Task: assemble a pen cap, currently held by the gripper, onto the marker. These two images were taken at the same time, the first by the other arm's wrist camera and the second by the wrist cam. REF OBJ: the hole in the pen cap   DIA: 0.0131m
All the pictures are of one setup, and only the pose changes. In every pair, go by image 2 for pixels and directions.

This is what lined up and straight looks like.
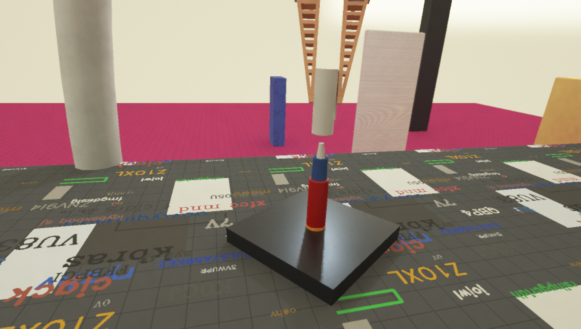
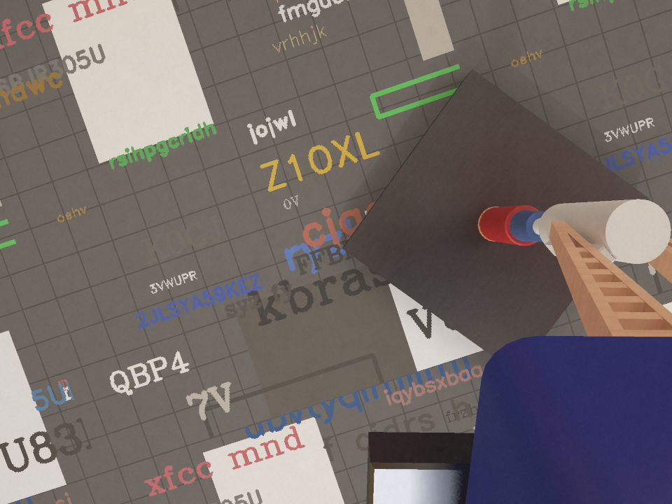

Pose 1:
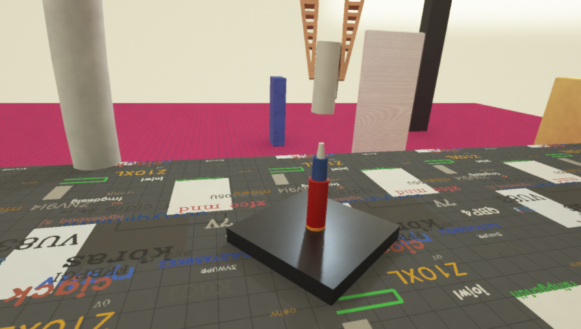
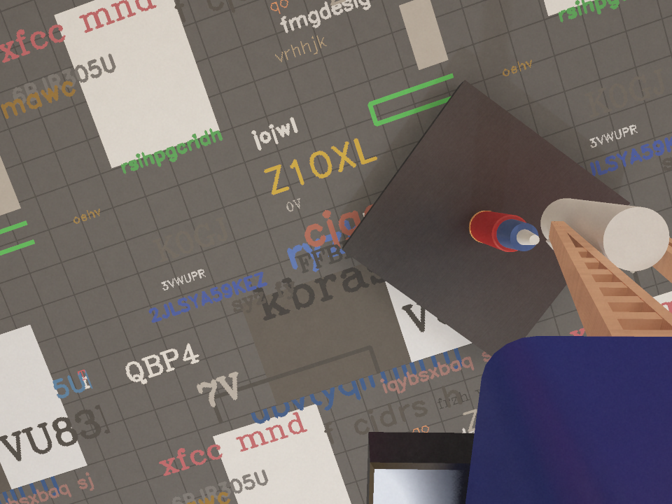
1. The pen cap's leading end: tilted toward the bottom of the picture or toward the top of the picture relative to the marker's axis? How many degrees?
Up, 2°
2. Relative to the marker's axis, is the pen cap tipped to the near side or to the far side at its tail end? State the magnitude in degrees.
Near side, 1°
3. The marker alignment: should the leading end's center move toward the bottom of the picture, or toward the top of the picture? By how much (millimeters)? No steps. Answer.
Down, 8 mm
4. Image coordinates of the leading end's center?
(564, 222)
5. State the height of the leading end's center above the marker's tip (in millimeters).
23 mm
